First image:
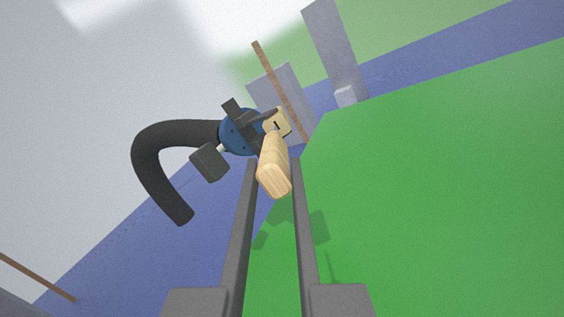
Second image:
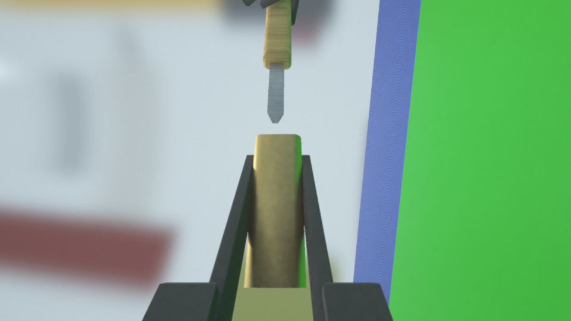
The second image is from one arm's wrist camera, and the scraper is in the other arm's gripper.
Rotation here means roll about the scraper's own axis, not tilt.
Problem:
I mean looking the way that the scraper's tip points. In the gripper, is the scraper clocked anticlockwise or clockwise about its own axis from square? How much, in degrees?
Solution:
anticlockwise, 31.4 degrees
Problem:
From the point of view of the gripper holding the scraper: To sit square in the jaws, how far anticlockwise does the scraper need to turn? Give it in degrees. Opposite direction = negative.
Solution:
-31.4
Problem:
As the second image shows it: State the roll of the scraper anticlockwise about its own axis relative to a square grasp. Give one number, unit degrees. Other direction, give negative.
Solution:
-31.4
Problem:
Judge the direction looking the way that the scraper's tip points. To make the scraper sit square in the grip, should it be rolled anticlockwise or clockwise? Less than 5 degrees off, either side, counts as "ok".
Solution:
clockwise
